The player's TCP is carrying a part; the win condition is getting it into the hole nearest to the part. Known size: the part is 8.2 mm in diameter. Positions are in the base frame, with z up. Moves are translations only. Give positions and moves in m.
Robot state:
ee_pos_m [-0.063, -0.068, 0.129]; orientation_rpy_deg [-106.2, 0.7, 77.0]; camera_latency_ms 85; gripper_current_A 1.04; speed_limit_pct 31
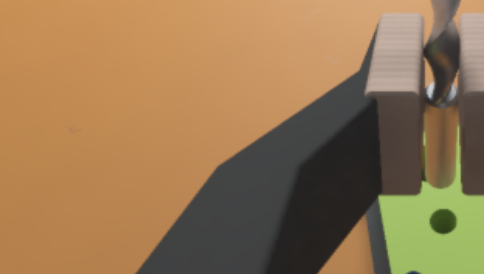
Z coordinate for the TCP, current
0.129 m
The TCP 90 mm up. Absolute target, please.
[-0.063, -0.068, 0.219]
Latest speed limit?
31%
